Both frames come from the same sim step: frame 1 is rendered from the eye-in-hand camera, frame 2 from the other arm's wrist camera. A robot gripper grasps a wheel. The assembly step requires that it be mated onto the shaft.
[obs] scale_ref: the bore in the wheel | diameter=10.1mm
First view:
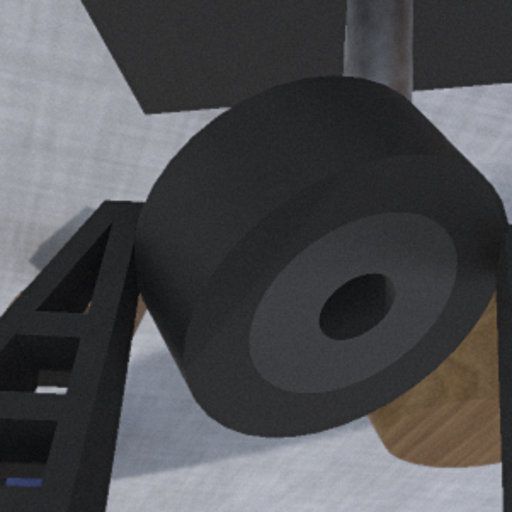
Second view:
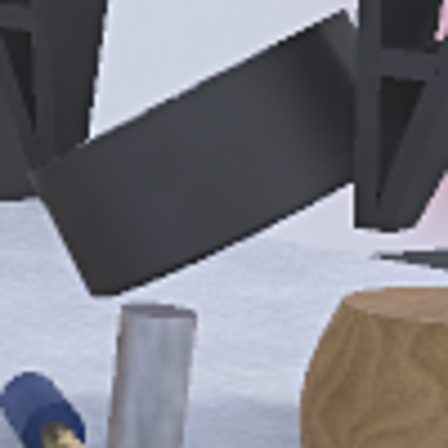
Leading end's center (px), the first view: (293, 218)
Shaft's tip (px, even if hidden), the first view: (376, 134)
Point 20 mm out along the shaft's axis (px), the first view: (372, 262)
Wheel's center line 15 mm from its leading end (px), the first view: (347, 292)
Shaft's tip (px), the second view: (158, 310)
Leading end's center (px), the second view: (248, 221)
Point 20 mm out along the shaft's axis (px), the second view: (176, 153)
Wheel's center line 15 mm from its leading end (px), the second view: (193, 112)
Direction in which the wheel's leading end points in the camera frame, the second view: [0.46, 0.88, 0.08]
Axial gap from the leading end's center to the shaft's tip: 12.9 mm
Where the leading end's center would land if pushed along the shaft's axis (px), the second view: (235, 325)
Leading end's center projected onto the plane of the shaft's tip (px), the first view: (299, 138)

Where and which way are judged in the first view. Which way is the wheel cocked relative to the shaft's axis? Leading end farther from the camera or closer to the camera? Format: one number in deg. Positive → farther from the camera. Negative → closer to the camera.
17

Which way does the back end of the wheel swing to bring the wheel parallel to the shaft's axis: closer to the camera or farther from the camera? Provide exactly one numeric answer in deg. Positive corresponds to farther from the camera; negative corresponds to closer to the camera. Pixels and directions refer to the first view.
17

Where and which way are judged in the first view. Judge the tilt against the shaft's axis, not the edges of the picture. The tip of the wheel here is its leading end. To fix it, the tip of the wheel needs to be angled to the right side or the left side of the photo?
It needs to be angled to the right side.

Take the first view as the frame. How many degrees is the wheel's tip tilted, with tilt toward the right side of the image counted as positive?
-29°

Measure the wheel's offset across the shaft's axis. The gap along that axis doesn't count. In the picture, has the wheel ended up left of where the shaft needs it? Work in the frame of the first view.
Yes

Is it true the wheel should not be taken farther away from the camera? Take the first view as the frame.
Yes

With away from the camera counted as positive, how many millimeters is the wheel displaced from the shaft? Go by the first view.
2.0 mm

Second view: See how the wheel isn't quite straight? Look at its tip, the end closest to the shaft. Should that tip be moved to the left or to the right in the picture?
Left

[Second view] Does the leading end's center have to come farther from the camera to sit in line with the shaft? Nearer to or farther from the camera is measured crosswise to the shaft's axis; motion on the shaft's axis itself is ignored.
Yes

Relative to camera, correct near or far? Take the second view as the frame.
Far
